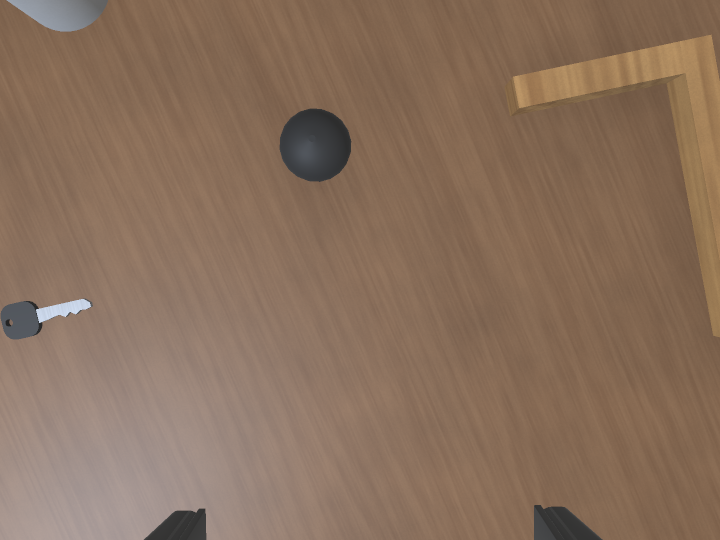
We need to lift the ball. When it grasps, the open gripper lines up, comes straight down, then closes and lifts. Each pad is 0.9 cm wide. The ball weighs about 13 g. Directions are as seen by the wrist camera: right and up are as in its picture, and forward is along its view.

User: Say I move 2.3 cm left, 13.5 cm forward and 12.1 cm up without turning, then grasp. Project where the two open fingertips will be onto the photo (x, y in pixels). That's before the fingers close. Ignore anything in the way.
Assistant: [236, 150] and [397, 147]

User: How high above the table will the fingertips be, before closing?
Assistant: 1.8 cm

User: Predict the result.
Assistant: It's held firmly, and lifts cleanly.

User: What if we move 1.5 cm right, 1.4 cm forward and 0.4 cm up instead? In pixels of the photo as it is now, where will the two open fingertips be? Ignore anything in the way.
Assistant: [278, 486] and [573, 483]

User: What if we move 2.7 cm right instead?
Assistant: [316, 525] and [644, 522]

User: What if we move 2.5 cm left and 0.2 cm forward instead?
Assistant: [107, 521] and [428, 518]

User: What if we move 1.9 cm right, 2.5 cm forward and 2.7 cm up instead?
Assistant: [297, 391] and [573, 387]
